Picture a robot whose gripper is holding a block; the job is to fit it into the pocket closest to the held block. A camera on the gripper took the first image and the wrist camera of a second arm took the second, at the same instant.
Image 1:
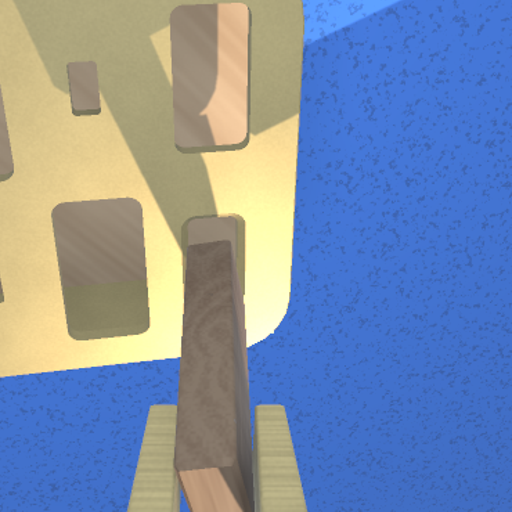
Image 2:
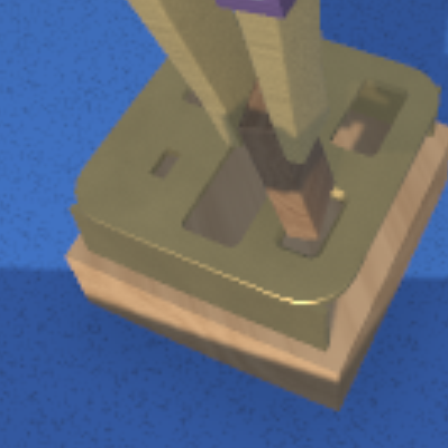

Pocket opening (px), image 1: (214, 262)
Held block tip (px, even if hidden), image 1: (216, 275)
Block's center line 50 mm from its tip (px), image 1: (216, 446)
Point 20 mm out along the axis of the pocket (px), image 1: (225, 308)
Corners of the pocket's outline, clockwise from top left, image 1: (188, 223), (238, 219), (237, 298), (190, 303)
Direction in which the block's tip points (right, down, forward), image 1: [0.00, -0.54, 0.84]
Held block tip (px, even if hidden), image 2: (311, 209)
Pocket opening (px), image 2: (312, 218)
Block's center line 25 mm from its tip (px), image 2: (295, 168)
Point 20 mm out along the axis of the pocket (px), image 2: (310, 185)
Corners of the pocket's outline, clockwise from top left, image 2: (310, 184), (345, 197), (314, 255), (278, 241)
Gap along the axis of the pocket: 6 mm
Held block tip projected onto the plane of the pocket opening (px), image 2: (312, 218)
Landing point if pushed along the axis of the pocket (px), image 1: (213, 262)
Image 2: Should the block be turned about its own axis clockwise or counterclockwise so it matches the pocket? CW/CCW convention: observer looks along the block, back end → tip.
Clockwise
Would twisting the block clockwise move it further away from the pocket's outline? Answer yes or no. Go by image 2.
No
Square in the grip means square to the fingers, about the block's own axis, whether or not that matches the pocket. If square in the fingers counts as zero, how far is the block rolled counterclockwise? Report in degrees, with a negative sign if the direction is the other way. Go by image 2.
10
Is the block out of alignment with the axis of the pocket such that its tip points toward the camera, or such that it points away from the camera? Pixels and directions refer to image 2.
Away
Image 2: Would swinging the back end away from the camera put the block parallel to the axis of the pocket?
Yes
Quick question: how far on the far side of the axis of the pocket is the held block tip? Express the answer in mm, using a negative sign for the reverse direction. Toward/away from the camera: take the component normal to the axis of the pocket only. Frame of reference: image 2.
0
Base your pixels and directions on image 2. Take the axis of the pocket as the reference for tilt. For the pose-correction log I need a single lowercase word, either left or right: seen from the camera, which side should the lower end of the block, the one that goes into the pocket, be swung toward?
left
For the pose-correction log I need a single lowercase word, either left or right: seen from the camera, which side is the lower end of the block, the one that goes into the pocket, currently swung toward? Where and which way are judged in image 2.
right
